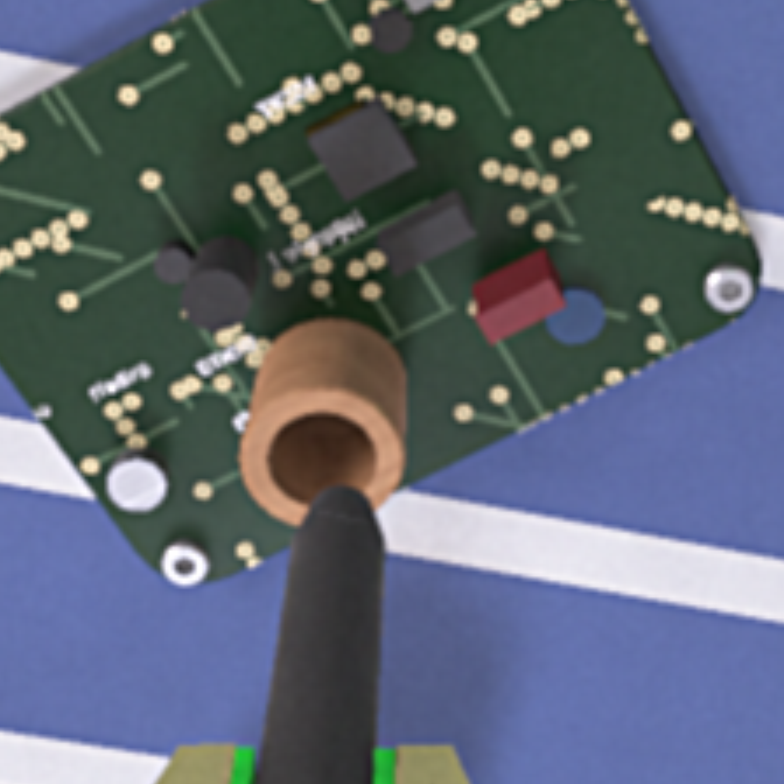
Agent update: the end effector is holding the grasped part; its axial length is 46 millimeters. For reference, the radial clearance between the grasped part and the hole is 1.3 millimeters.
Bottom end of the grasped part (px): (342, 512)
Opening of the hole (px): (322, 460)
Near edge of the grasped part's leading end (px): (345, 485)
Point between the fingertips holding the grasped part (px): (316, 771)
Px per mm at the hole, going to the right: 9.1
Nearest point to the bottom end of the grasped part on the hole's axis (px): (316, 501)
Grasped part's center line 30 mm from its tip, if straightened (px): (320, 732)
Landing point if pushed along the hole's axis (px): (346, 470)

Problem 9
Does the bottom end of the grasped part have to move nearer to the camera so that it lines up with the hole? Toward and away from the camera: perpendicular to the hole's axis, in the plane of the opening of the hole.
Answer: Yes

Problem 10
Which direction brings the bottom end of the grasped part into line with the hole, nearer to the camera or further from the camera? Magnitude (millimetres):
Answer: Nearer, 1 mm
